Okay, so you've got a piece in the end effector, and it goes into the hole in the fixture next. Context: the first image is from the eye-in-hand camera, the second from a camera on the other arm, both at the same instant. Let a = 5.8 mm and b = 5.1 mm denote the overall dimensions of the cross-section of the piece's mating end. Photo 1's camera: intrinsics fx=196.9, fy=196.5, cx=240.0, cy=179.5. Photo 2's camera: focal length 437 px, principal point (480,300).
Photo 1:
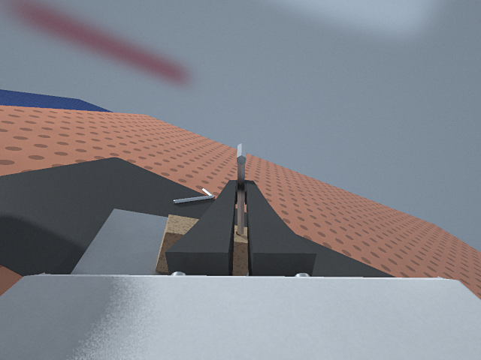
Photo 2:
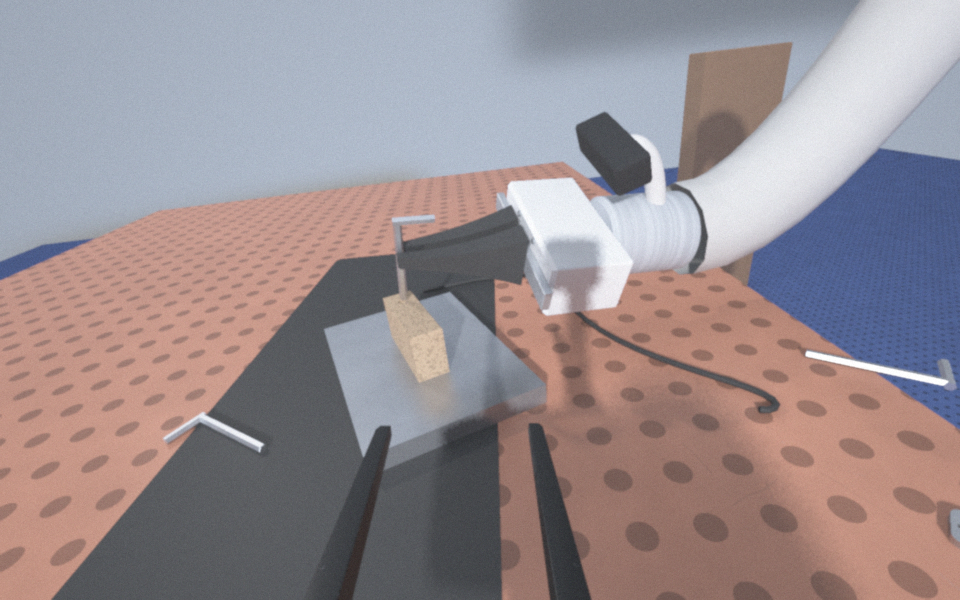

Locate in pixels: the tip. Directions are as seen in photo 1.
(240,232)
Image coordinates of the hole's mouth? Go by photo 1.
(239,233)
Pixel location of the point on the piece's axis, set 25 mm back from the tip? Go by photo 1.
(241,206)
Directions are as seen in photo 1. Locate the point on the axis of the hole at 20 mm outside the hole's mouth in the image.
(247,213)
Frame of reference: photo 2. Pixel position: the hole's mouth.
(402,301)
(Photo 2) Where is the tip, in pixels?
(403,298)
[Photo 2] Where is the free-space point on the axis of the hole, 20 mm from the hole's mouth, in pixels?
(397,277)
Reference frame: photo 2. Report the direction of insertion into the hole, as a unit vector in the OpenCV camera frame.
[0.11, 0.89, 0.45]
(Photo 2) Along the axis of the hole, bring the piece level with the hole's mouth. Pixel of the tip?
(404,300)
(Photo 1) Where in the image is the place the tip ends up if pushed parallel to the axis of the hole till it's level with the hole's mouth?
(240,234)
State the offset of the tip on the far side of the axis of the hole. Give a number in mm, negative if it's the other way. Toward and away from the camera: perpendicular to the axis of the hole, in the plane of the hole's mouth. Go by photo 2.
1
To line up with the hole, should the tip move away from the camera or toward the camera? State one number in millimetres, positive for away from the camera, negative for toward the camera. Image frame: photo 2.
-1
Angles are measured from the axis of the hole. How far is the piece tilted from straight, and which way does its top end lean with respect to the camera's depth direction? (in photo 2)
19.5 degrees, top end toward the camera
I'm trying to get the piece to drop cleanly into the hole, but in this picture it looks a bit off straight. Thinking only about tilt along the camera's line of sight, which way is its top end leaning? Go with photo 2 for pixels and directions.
Toward the camera
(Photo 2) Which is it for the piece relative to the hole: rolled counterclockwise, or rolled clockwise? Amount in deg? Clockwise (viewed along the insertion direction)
Unclear from this view: probably between 25.0 degrees clockwise and 9.0 degrees counterclockwise. A closer look or another angle would help.
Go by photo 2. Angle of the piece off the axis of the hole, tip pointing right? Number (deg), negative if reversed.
-4.5
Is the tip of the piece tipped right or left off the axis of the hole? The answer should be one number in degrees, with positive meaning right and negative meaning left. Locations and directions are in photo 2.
-4.5
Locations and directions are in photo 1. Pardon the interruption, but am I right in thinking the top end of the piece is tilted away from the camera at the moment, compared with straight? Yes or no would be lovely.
No
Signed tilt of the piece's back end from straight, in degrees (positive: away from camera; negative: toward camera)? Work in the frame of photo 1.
-9.8°
